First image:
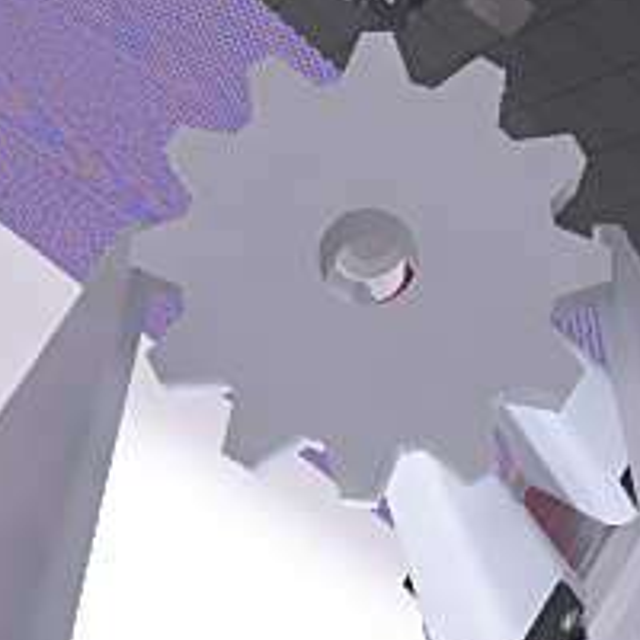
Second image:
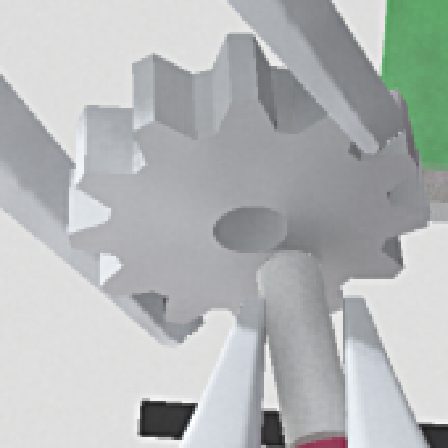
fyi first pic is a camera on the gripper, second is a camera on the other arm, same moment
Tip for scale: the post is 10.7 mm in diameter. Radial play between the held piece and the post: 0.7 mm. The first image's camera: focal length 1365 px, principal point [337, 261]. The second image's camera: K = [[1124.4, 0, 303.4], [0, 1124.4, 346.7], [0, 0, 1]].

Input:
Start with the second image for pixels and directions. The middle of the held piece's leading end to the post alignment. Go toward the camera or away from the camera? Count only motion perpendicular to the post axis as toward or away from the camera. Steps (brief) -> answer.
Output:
Leading end at [250, 230], post at [286, 261]
Gap along the axis ≈ 4.2 mm
Pushed straight on, it lands at [254, 252]
Its miss has a component of 14.5 px toward the camera
Scale that way ≈ 3.26 px/mm
Offset = 14.5 / 3.26 = 4.4 mm
Answer: Away
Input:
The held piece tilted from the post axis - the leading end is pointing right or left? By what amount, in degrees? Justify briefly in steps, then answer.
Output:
Leading end at [250, 230]
10 mm back along its center line: [247, 183]
If it were straight, that would be at [242, 180]
The difference has a component of 4.5 px right
At about 6.01 px/mm, that's 4.5 / 6.01 = 0.7 mm
Its tail end leans asin(0.7 / 10) = 4° that way, so its leading end points left
Answer: Left, 4 degrees
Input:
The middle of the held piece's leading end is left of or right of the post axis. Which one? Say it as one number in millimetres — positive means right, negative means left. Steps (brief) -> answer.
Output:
Leading end at [250, 230], post at [286, 261]
Gap along the axis ≈ 4.2 mm
Pushed straight on, it lands at [254, 252]
Its miss has a component of 30.0 px left
Scale that way ≈ 6.17 px/mm
Offset = 30.0 / 6.17 = 4.9 mm
Answer: -4.9
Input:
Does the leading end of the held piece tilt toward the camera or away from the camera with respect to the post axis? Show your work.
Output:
Leading end at [250, 230]
10 mm back along its center line: [247, 183]
If it were straight, that would be at [242, 180]
The difference has a component of 3.3 px away from the camera
At about 3.55 px/mm, that's 3.3 / 3.55 = 0.9 mm
Its tail end leans asin(0.9 / 10) = 5° that way, so its leading end points toward the camera
Answer: Toward
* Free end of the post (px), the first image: [368, 237]
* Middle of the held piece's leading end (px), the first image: [372, 282]
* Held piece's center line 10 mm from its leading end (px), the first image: [368, 263]
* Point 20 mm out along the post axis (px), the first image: [365, 212]
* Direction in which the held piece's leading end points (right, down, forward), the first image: [0.07, 0.25, 0.97]
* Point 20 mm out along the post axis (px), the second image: [268, 163]
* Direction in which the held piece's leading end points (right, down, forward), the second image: [0.09, 0.84, -0.53]
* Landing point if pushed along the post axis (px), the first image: [372, 285]
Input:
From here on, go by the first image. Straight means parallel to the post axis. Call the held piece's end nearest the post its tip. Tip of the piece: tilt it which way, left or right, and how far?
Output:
2° to the left
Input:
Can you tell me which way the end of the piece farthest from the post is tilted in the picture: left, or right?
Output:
Left
